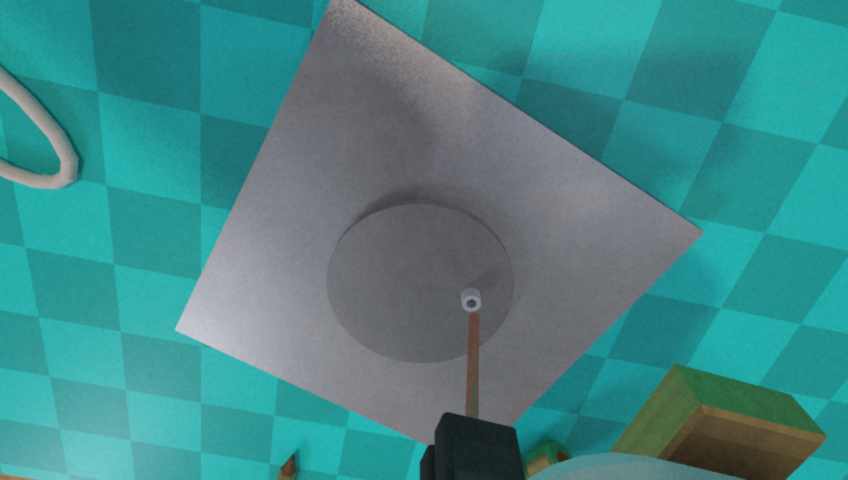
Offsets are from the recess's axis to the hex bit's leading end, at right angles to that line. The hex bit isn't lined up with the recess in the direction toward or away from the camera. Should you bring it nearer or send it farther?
Farther
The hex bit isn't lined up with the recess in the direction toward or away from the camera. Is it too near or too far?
Too near
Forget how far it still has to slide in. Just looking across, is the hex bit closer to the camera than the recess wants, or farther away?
closer
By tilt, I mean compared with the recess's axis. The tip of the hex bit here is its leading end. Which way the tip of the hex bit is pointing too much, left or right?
It points too much to the right.
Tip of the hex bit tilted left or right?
Right
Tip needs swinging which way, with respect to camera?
Toward the camera.
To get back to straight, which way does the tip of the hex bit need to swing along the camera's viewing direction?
Toward the camera
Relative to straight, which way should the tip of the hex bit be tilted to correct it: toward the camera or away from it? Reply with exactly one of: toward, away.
toward
